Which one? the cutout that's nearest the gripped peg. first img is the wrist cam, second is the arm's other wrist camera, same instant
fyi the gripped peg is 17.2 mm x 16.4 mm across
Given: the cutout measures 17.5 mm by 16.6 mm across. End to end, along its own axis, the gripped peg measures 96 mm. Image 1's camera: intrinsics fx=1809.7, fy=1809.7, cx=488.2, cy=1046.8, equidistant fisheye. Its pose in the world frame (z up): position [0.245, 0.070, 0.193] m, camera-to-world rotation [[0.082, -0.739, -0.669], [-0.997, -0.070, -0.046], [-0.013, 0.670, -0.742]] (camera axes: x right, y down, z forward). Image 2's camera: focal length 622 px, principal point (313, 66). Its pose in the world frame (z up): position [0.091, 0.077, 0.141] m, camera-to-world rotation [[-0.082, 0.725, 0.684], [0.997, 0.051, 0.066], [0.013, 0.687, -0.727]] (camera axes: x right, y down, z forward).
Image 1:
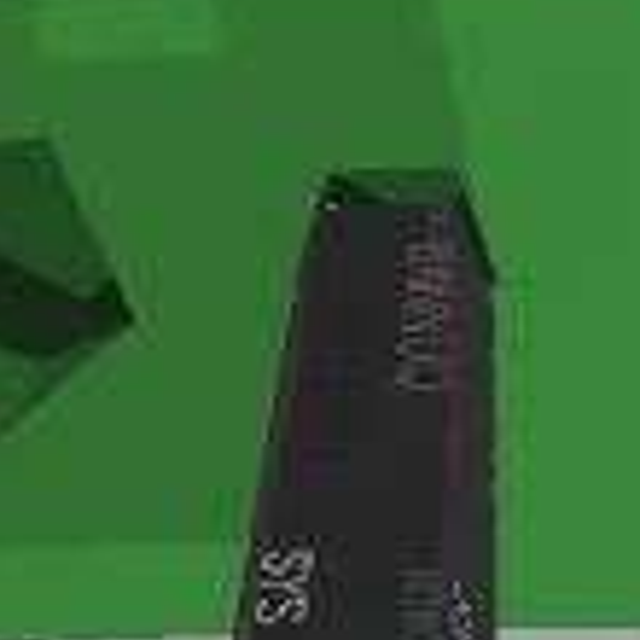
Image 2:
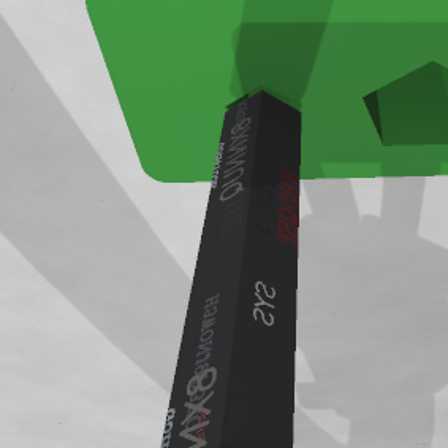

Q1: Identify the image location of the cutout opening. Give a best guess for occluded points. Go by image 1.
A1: (392, 255)
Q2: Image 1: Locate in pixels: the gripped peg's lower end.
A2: (391, 275)
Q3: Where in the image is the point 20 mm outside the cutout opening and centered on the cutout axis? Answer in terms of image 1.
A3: (376, 332)
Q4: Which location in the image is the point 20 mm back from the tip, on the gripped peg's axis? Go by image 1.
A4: (380, 397)
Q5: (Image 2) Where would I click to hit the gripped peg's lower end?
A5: (264, 119)
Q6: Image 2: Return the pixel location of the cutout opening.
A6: (265, 114)
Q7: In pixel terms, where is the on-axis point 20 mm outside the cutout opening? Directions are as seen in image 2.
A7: (261, 185)
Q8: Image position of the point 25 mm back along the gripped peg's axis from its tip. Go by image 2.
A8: (255, 199)
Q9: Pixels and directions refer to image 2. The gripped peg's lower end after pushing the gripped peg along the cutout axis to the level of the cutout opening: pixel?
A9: (264, 111)
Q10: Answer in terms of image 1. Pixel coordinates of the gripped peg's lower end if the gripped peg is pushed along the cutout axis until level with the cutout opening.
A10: (393, 267)
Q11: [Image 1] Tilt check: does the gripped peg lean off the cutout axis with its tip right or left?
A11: Left
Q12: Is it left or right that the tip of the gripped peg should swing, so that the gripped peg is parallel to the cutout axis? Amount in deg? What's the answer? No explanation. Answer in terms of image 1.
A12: 3° right
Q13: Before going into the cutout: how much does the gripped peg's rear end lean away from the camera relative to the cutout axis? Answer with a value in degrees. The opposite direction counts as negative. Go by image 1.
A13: 10
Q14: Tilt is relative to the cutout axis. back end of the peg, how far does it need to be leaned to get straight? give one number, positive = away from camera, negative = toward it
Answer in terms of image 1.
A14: -10°
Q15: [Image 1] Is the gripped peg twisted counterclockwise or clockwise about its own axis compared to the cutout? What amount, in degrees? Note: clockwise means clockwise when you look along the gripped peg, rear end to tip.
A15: 2° clockwise
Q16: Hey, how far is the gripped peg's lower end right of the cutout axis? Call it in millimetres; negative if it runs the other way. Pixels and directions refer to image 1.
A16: 0.3
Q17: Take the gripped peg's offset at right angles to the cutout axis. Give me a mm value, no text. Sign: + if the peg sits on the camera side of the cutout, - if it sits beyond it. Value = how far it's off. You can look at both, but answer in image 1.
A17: -1.0
